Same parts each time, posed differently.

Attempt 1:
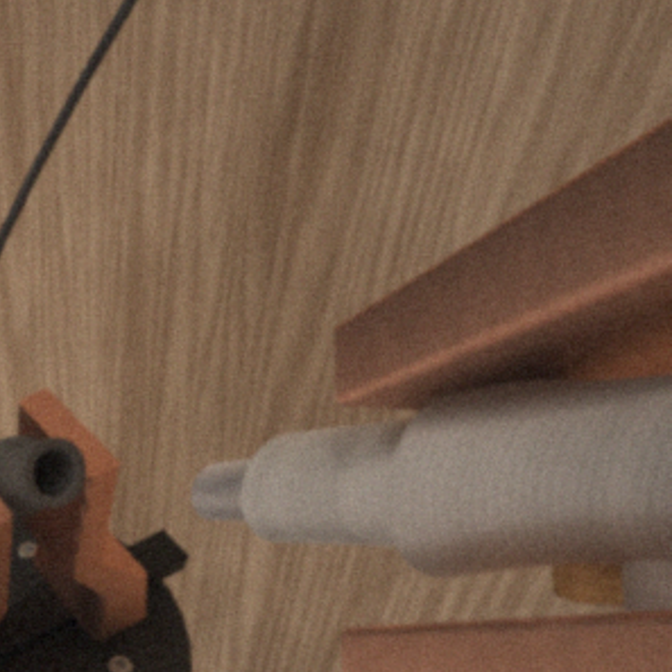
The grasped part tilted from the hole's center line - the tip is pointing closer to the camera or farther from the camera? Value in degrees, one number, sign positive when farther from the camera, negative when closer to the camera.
0.0

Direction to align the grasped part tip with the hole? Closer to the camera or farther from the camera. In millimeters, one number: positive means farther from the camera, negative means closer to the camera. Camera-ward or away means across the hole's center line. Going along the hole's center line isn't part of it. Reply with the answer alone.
-2.0

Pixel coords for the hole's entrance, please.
(55, 472)

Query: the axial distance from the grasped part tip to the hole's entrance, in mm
28.4

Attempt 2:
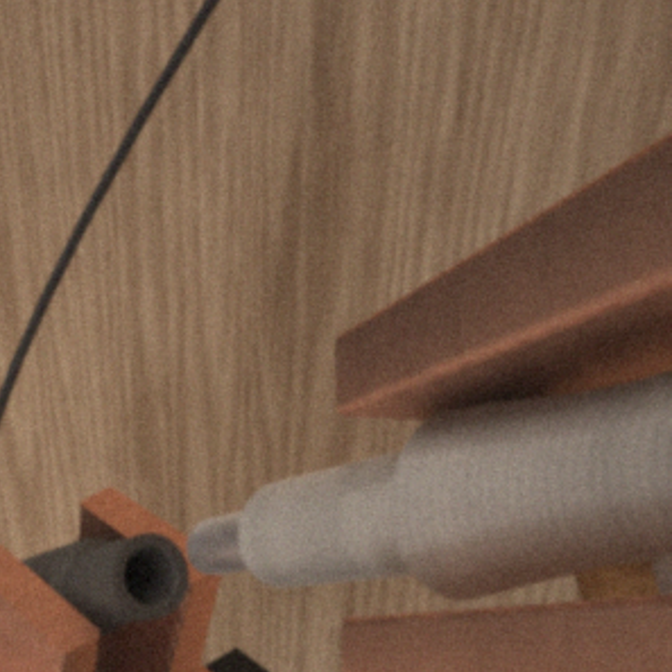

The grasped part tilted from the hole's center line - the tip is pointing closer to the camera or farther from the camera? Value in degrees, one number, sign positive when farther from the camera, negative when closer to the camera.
-0.5

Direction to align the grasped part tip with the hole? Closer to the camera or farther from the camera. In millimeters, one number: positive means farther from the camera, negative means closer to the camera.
-2.4

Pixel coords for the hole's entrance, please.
(151, 576)

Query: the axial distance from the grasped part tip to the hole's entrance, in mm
6.2

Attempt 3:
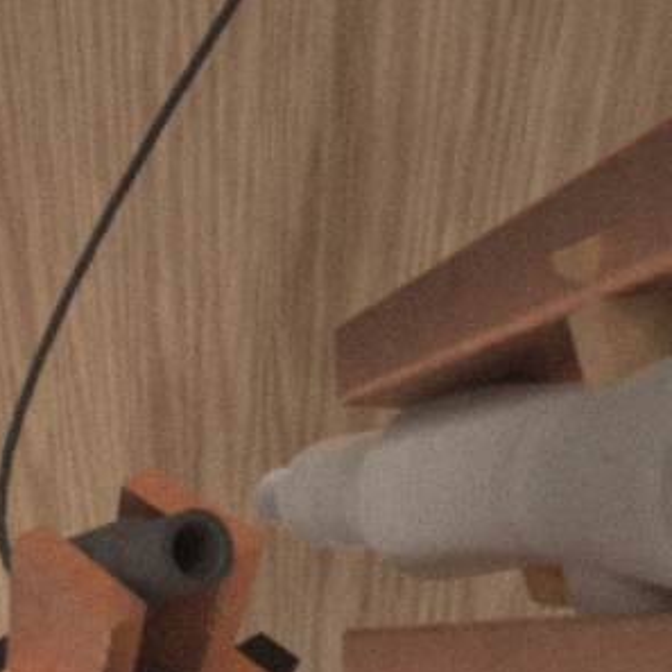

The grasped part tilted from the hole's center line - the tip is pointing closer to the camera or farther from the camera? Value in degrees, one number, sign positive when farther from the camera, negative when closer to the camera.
20.6

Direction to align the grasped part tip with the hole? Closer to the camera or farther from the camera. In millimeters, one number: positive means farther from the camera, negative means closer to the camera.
-3.5

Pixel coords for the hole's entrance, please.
(197, 549)

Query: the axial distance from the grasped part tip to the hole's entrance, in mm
8.6

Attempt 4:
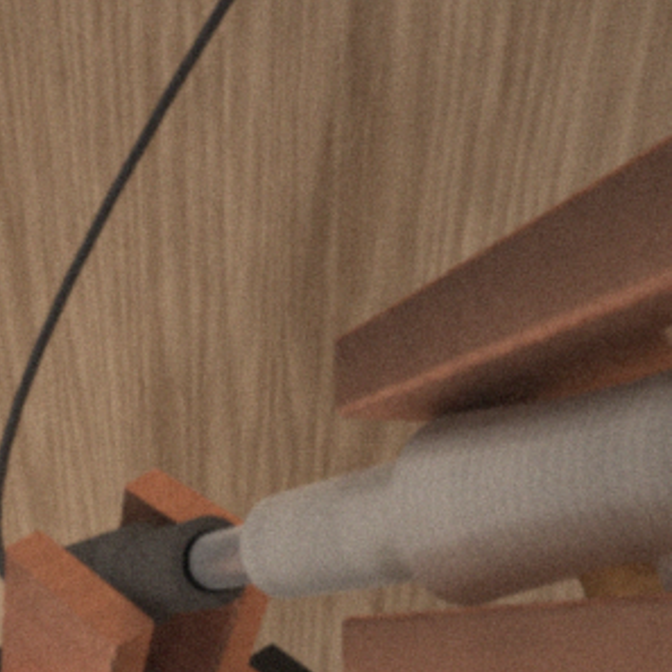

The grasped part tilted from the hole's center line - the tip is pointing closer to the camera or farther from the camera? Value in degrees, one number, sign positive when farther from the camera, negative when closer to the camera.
0.0

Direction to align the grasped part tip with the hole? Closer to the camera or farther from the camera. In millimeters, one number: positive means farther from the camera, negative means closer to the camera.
0.0

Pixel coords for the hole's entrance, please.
(211, 561)

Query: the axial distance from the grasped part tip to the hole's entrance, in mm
0.2

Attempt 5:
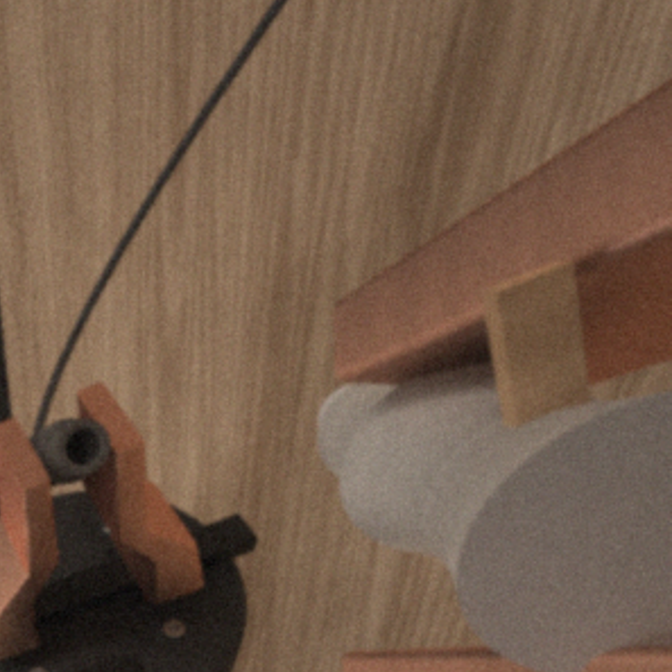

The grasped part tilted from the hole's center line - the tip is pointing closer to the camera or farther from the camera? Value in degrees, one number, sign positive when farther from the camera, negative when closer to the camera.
19.3

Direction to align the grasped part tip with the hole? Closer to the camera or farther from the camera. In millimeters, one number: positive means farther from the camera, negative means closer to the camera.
-8.9

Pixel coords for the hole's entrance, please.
(83, 446)

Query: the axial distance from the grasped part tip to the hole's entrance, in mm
56.5
